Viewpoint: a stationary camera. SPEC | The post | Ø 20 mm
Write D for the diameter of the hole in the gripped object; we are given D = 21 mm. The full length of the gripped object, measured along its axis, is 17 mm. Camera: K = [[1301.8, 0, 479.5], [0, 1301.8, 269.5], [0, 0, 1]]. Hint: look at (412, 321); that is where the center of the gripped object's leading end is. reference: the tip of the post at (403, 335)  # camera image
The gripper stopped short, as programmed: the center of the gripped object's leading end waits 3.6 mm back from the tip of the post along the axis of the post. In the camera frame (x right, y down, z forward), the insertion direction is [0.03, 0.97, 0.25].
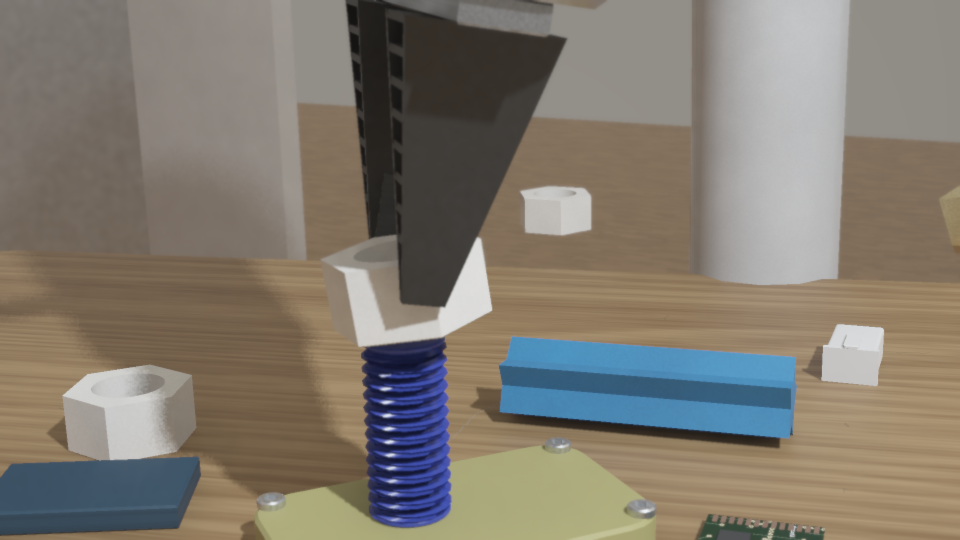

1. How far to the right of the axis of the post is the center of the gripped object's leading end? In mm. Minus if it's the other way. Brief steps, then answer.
Leading end at (412, 321), post at (403, 335)
Gap along the axis ≈ 3.6 mm
Pushed straight on, it lands at (413, 336)
Its miss has a component of 9.9 px to the right
Scale that way ≈ 4.39 px/mm
Offset = 9.9 / 4.39 = 2.3 mm
Answer: 2.3
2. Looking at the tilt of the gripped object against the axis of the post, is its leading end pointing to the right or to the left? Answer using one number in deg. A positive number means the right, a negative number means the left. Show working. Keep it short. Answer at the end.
Leading end at (412, 321)
10 mm back along its center line: (405, 279)
If it were straight, that would be at (410, 278)
The difference has a component of 5.7 px to the left
At about 4.44 px/mm, that's 5.7 / 4.44 = 1.3 mm
Its upper end leans asin(1.3 / 10) = 7° that way, so its leading end points to the right
Answer: 7
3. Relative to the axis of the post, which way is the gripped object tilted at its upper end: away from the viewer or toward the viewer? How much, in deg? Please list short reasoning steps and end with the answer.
Leading end at (412, 321)
10 mm back along its center line: (405, 279)
If it were straight, that would be at (410, 278)
The difference has a component of 0.2 px away from the viewer
At about 1.14 px/mm, that's 0.2 / 1.14 = 0.2 mm
Its upper end leans asin(0.2 / 10) = 1° that way, so its leading end points toward the viewer
Answer: 1 degree away
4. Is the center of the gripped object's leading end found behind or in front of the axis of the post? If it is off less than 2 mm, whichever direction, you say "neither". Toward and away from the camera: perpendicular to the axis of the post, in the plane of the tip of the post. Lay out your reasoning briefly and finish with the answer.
Leading end at (412, 321), post at (403, 335)
Gap along the axis ≈ 3.6 mm
Pushed straight on, it lands at (413, 336)
Its miss has a component of 1.1 px toward the viewer
Scale that way ≈ 1.32 px/mm
Offset = 1.1 / 1.32 = 0.8 mm
Answer: neither
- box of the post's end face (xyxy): [363, 324, 442, 348]
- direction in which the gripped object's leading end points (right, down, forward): [0.16, 0.96, 0.24]
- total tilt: 8 degrees
